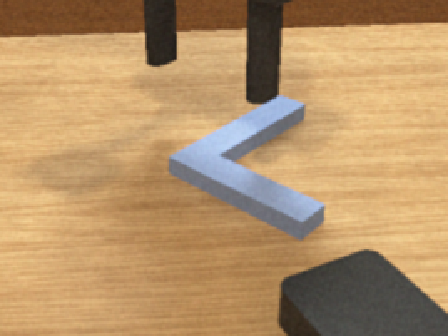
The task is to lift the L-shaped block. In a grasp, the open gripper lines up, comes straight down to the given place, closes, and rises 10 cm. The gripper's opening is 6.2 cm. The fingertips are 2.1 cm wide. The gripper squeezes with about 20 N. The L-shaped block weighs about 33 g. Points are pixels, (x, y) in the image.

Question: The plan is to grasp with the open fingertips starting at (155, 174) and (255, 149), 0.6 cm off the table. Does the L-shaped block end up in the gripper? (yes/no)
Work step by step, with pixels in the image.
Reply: Way in: a finger hits the L-shaped block at (254, 133).
Answer: no
